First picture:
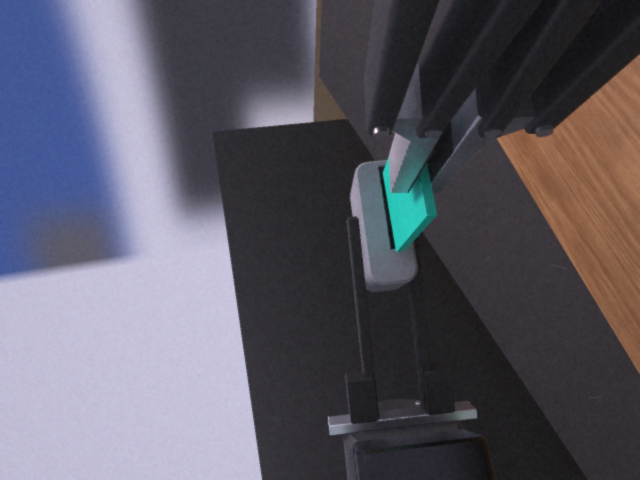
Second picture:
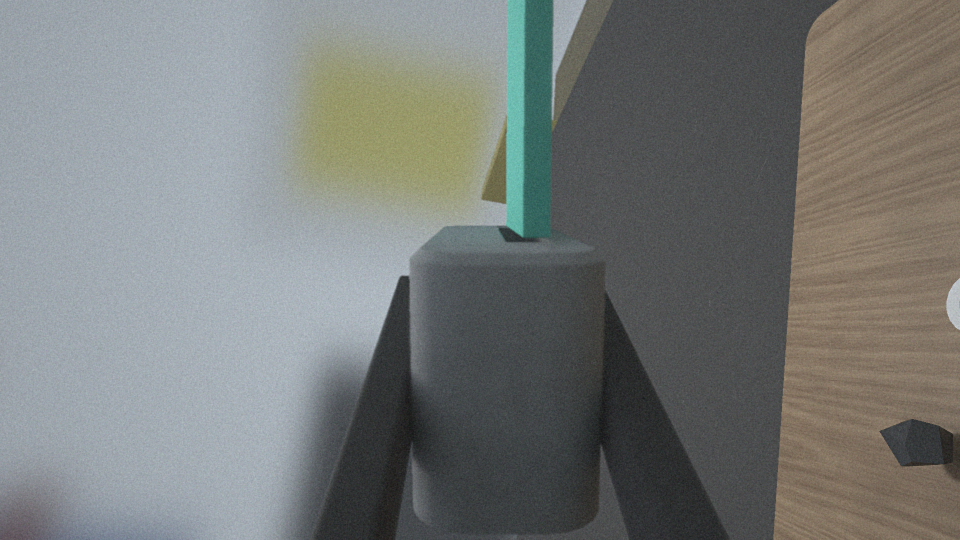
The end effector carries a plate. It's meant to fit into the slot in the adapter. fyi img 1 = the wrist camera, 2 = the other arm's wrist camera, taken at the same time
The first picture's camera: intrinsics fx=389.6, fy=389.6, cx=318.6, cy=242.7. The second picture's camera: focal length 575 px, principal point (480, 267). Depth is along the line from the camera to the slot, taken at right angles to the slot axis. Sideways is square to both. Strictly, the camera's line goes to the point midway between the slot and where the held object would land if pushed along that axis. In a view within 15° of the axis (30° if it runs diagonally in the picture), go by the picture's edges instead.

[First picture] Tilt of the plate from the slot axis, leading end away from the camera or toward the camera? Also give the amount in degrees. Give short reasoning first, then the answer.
If it were straight, the plate would be seen about 21° from end-on
It's seen about 21° from end-on
Its rear end leans 21 - 21 = 0°
Answer: 0 degrees
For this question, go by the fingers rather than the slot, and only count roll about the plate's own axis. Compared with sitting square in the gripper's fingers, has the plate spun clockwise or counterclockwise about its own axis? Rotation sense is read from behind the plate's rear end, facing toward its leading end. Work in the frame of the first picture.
Counterclockwise
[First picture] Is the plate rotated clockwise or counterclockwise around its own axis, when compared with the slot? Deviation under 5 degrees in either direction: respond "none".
none
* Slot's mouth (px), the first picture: (390, 206)
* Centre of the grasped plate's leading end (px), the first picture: (393, 211)
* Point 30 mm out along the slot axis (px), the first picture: (400, 186)
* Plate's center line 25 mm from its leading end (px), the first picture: (401, 195)
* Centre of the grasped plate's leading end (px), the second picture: (523, 230)
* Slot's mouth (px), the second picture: (518, 232)
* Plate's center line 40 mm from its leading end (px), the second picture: (525, 22)
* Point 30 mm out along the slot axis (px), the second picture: (519, 81)
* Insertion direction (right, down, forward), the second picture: [0.00, 0.99, 0.12]
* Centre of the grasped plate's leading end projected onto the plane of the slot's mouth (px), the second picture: (523, 233)
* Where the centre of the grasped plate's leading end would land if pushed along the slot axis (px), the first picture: (392, 211)
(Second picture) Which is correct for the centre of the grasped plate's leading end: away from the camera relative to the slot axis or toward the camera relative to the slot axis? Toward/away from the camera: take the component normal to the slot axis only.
Toward
